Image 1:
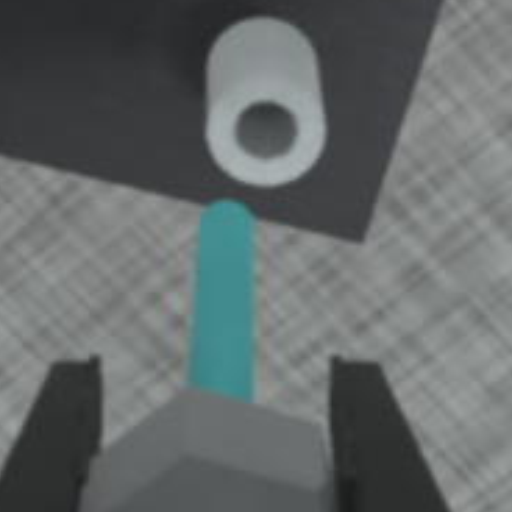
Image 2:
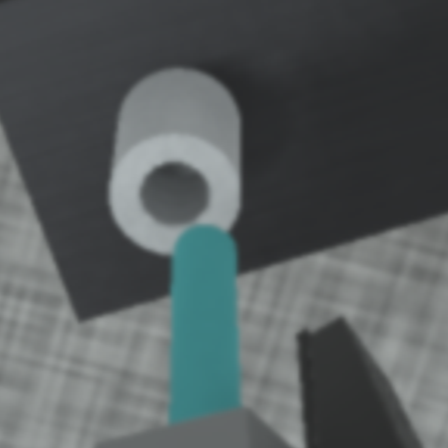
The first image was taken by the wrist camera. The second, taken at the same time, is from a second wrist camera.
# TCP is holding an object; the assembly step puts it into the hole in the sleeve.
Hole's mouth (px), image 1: (266, 131)
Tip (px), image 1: (225, 226)
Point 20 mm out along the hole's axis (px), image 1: (272, 226)
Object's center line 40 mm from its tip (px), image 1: (217, 498)
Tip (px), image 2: (204, 252)
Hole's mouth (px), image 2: (175, 195)
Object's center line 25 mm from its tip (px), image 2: (205, 411)
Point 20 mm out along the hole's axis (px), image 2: (168, 301)
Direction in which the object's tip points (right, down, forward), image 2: [-0.01, -0.35, 0.94]
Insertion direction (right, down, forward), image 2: [0.01, -0.36, 0.93]
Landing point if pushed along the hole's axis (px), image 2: (206, 162)
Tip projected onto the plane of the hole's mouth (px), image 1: (224, 141)
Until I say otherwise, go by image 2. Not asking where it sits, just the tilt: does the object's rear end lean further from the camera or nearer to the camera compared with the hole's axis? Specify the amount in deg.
Nearer, 0.8 degrees
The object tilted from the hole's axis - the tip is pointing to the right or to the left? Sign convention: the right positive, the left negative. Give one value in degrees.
-0.8
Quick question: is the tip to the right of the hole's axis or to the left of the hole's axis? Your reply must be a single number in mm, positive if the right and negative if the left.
2.4
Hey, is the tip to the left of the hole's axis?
No
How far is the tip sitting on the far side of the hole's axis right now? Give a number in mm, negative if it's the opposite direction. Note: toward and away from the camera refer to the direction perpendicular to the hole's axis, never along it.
-3.0
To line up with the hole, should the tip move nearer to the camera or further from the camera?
Further
